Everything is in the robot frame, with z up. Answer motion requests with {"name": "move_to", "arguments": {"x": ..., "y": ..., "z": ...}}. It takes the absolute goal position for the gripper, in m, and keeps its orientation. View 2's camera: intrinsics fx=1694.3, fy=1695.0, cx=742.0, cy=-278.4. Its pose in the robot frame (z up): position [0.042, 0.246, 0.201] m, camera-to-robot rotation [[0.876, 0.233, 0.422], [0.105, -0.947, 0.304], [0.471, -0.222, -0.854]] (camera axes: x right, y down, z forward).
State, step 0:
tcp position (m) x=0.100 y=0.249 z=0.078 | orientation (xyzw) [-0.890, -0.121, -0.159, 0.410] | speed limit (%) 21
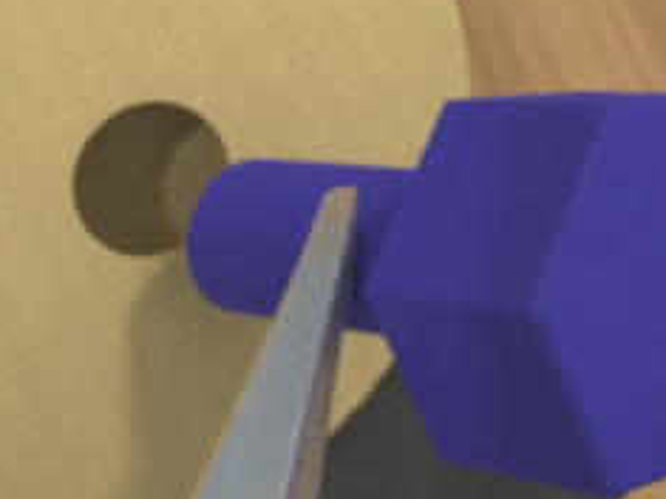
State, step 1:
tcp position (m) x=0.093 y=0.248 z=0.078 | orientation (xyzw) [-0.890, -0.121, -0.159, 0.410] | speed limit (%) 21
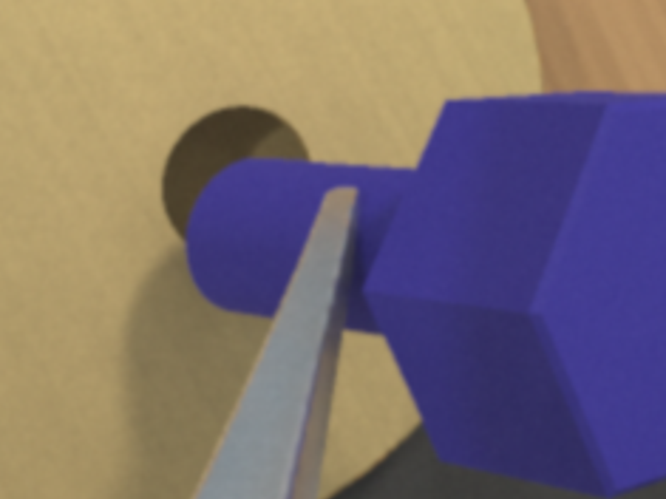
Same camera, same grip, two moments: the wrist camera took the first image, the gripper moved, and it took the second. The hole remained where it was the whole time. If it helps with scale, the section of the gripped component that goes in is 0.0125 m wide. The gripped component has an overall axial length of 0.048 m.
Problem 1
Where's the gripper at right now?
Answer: x=0.093 y=0.248 z=0.078
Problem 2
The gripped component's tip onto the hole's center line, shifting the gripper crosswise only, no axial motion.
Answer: {"name": "move_to", "arguments": {"x": 0.092, "y": 0.252, "z": 0.078}}
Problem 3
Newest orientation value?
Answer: [-0.890, -0.121, -0.159, 0.410]
